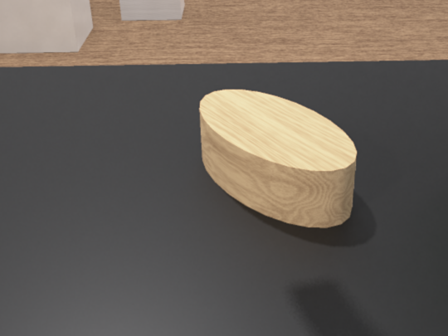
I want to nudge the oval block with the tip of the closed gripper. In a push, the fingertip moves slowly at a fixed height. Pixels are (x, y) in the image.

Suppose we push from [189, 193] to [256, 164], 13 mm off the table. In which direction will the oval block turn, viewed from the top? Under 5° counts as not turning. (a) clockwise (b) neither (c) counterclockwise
b
